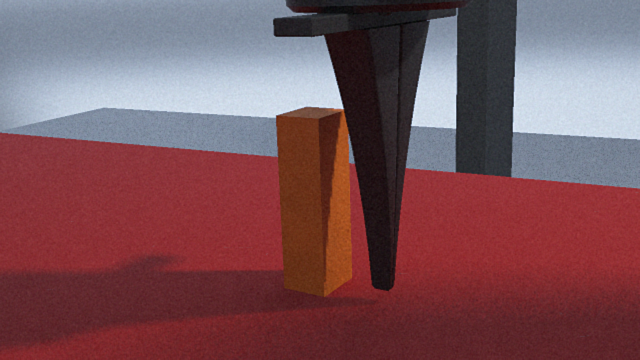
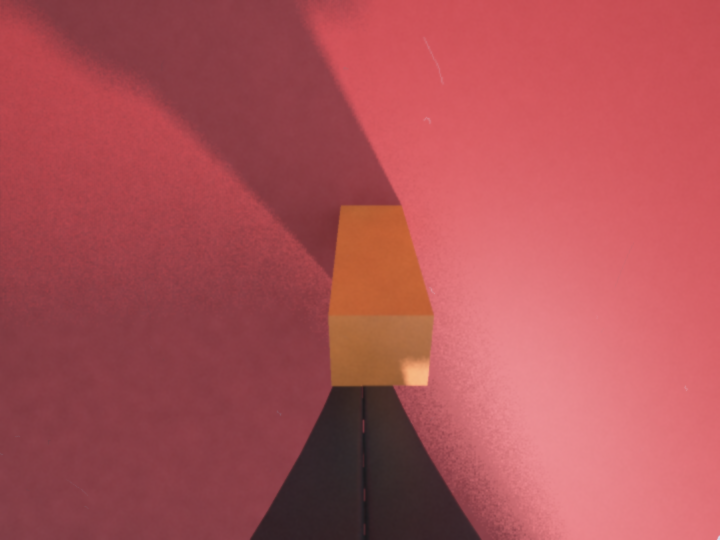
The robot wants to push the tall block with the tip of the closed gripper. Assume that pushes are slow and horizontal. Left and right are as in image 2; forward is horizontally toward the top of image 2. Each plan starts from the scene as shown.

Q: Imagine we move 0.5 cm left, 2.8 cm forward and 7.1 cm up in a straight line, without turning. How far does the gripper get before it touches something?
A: About 5.2 cm

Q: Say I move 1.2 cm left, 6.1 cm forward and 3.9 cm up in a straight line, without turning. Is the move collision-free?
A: No.
